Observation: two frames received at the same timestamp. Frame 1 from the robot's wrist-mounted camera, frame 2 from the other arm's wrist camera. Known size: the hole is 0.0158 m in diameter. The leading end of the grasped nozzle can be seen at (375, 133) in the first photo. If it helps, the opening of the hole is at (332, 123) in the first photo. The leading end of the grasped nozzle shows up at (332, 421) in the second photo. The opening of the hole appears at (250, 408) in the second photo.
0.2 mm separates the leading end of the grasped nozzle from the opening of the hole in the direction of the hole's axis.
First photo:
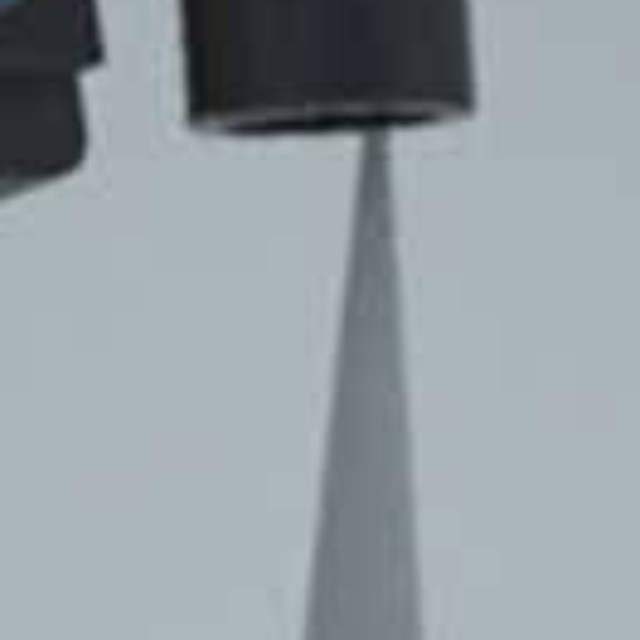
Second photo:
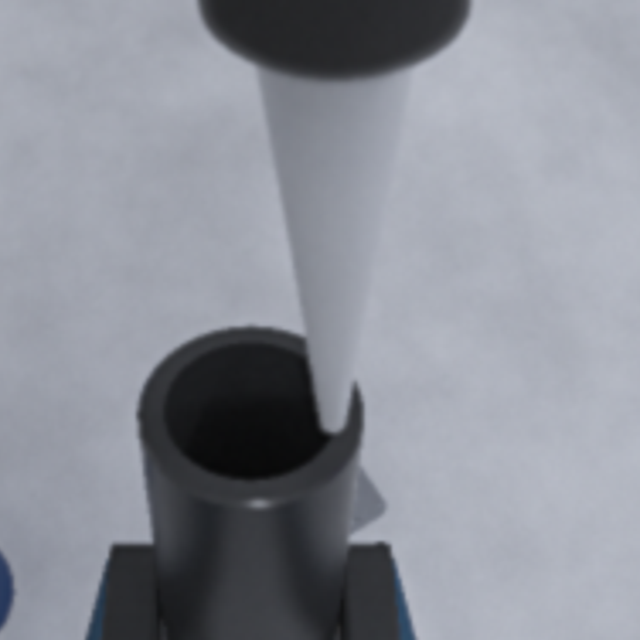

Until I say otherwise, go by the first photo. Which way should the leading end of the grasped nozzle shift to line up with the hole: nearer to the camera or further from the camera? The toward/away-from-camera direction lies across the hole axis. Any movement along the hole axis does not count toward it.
nearer
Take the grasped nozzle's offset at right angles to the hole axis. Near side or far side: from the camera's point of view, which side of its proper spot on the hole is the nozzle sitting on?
Far side
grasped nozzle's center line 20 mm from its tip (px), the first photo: (369, 398)
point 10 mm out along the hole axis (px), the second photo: (250, 335)
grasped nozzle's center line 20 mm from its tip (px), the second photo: (334, 276)
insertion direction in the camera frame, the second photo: [0.03, 0.61, 0.79]
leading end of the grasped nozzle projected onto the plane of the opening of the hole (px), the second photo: (332, 423)
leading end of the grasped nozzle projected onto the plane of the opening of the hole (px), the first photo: (375, 130)
